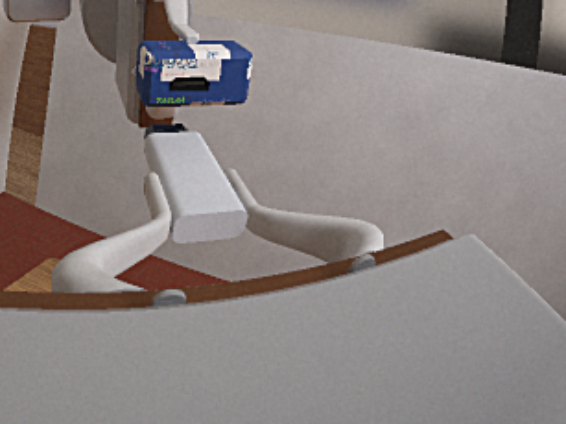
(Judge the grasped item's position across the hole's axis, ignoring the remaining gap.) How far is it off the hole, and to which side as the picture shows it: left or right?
10 mm to the left
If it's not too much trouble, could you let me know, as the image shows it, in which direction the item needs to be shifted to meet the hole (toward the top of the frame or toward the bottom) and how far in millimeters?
Toward the top of the frame, 11 mm
